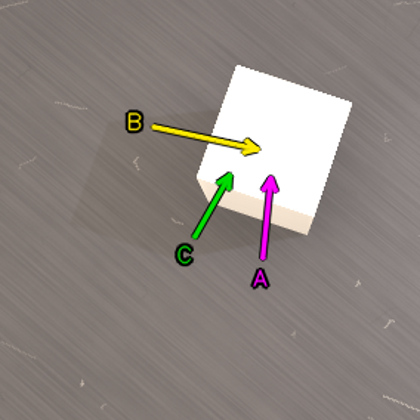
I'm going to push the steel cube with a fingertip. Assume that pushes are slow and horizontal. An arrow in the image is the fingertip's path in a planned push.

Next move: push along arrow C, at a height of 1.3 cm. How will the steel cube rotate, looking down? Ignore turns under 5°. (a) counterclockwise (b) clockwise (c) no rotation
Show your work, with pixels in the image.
The push goes from [194, 236] to [229, 175].
In the image, it goes mostly up.
The center of mass is at [274, 156]. Projected to the push's height, it's at [274, 162].
The push's line passes left of the center of mass.
Pushing up, left of the center of mass, turns it clockwise.
Answer: b
